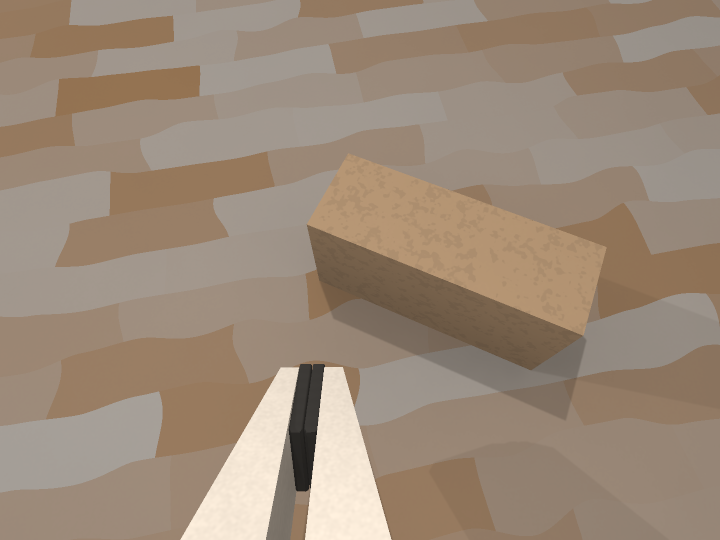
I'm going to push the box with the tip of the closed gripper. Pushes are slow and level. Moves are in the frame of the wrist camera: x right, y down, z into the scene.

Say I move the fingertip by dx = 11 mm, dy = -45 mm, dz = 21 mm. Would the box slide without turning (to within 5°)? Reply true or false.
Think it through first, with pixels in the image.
The push goes from (314, 392) to (366, 190).
In the image, it goes mostly up.
The center of mass is at (443, 266). Projected to the push's height, it's at (451, 244).
The push's line passes left of the center of mass.
Pushing up, left of the center of mass, turns it clockwise.
Answer: false
